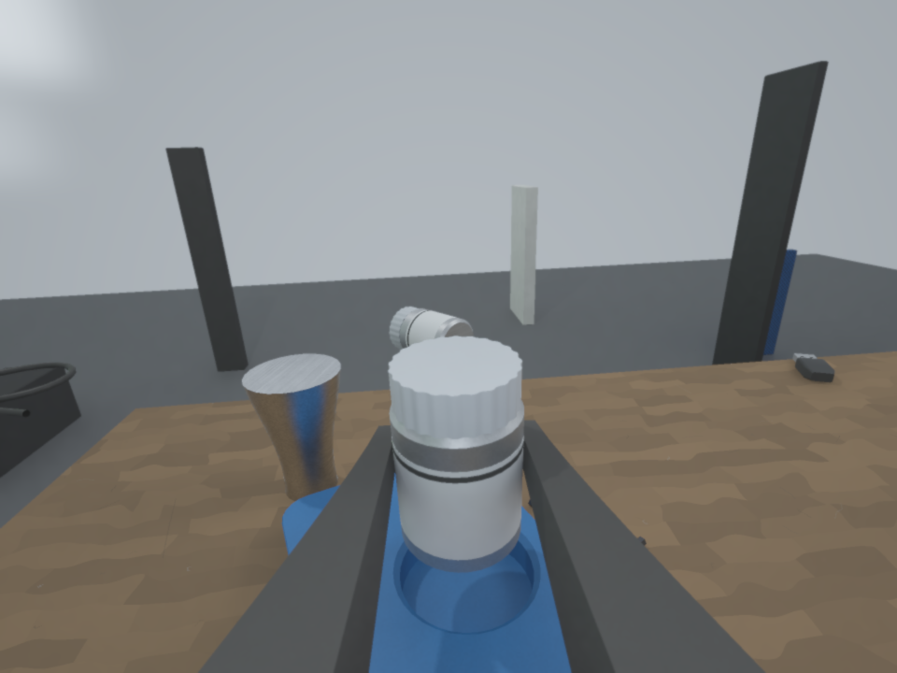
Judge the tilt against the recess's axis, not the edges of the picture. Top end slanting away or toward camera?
toward
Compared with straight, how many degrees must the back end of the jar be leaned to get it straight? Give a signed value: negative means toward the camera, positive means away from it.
+3°
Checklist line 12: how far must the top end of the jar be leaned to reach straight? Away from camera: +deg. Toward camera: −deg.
3°
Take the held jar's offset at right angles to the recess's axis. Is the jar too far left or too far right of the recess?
left
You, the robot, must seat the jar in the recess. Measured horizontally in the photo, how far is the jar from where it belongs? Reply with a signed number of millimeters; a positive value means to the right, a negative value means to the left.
-1.3 mm
